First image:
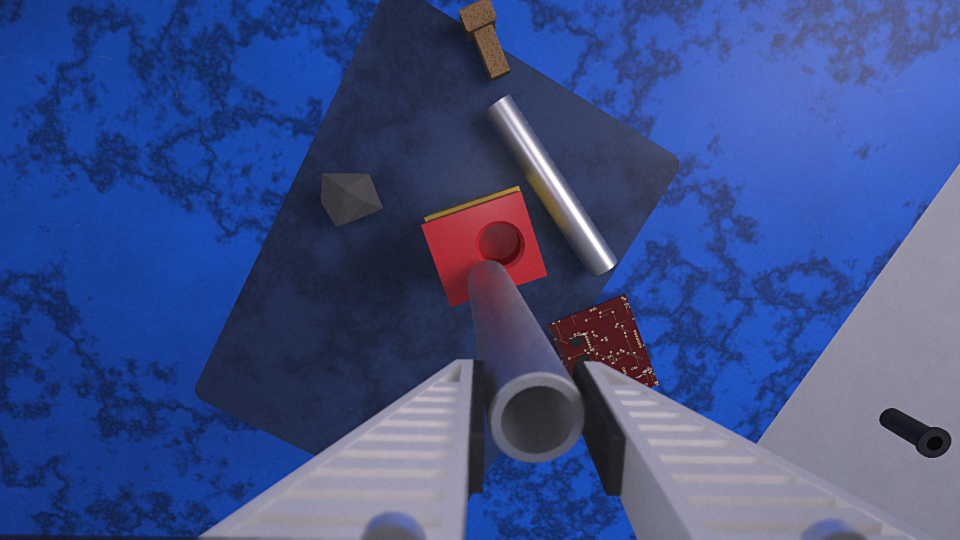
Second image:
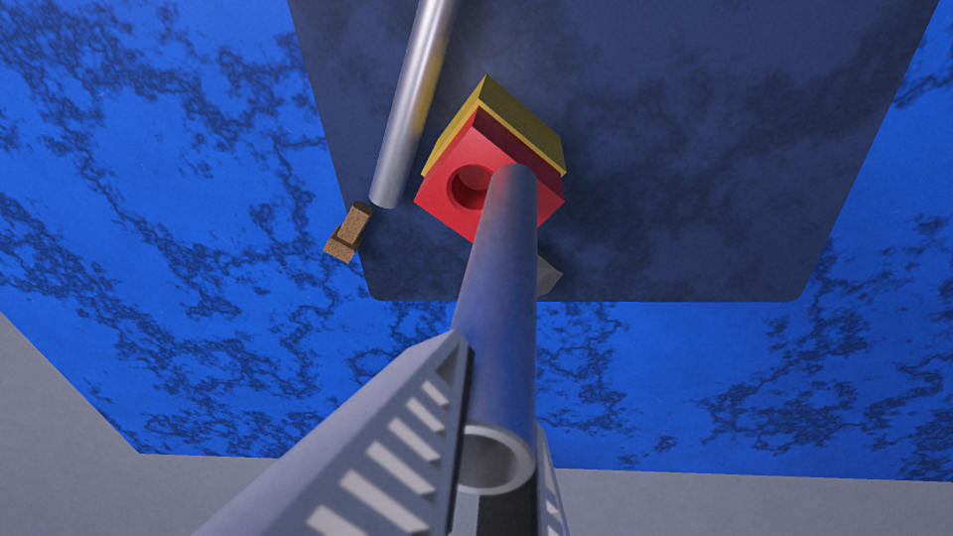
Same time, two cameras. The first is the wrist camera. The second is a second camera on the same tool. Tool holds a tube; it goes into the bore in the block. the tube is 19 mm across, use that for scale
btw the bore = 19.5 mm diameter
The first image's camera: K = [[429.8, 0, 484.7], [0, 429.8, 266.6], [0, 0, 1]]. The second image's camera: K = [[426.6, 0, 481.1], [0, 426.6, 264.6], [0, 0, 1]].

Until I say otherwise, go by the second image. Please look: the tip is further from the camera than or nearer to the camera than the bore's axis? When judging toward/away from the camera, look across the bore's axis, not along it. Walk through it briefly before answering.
Tip at (513, 186), bore at (474, 190)
Gap along the axis ≈ 3.2 mm
Pushed straight in, it lands at (513, 183)
Its miss has a component of 13.3 px nearer to the camera
Scale that way ≈ 2.28 px/mm
Offset = 13.3 / 2.28 = 5.8 mm
So: nearer

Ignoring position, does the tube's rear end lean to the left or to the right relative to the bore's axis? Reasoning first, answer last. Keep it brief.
Tip at (513, 186)
50 mm back along its center line: (504, 249)
If it were straight, that would be at (509, 258)
The difference has a component of 6.3 px to the left
At about 3.38 px/mm, that's 6.3 / 3.38 = 1.9 mm
Its rear end leans asin(1.9 / 50) = 2° that way, so its tip points to the right
So: left

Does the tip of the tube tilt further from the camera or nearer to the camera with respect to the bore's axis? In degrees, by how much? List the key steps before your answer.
If it were straight, the tube would be seen about 25° from end-on
It's seen about 21° from end-on
Its rear end leans 25 - 21 = 4° nearer to the camera, so its tip points further from the camera
So: further, 4 deg
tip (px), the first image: (488, 280)
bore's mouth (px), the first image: (499, 245)
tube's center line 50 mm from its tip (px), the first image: (499, 312)
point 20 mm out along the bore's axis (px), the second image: (468, 214)
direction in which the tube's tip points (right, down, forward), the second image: [0.12, -0.52, 0.84]
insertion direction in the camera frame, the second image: [0.09, -0.58, 0.81]
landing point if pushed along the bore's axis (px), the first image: (488, 278)

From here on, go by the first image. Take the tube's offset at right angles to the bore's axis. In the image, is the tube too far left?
Yes

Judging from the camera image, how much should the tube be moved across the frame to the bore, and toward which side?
5.5 mm toward the right
